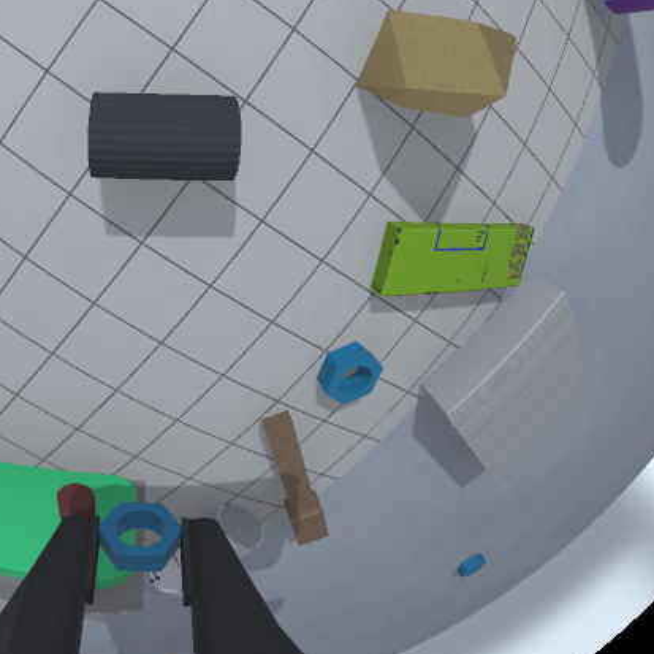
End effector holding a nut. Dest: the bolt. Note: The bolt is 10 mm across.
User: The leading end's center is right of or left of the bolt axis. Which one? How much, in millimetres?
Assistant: Right, 15 mm
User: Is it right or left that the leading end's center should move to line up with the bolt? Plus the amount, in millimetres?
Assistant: Left, 15 mm
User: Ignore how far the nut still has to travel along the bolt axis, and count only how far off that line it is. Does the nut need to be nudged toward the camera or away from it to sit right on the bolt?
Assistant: Away from it
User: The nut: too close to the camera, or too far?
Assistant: Too close
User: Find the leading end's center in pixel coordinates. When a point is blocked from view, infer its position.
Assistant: (139, 545)
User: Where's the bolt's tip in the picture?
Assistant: (75, 495)
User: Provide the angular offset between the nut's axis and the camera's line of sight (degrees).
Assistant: 31°
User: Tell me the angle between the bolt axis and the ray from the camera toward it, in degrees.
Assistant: 37°
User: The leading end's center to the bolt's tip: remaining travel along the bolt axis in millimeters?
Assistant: 1 mm
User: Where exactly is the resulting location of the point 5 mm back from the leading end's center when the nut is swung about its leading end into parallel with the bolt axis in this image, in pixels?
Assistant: (140, 535)
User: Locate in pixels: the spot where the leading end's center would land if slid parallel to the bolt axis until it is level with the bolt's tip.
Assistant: (139, 547)
